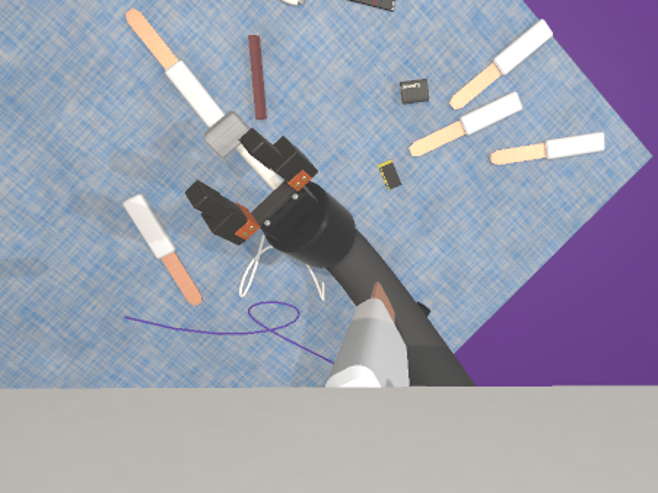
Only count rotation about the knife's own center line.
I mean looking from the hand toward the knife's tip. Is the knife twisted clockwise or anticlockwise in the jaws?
Anticlockwise
